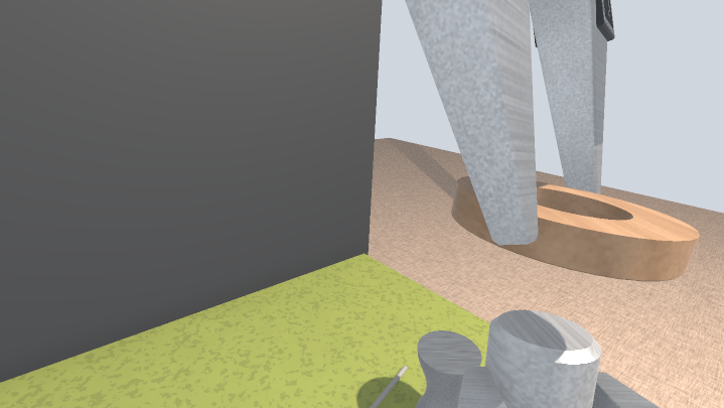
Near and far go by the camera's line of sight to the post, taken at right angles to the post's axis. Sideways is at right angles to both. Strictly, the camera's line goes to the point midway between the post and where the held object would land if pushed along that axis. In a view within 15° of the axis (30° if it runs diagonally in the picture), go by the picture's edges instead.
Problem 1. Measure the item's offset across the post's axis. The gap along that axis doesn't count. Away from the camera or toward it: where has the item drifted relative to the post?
Toward it

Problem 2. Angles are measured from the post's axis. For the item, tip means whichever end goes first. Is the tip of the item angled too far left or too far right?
Too far left

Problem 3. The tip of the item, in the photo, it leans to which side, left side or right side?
left

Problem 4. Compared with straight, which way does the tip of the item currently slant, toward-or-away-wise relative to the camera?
Away from the camera

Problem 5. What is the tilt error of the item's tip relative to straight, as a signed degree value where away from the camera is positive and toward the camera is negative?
+3.9°

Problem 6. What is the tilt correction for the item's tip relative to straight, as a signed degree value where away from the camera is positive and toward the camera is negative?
-3.9°
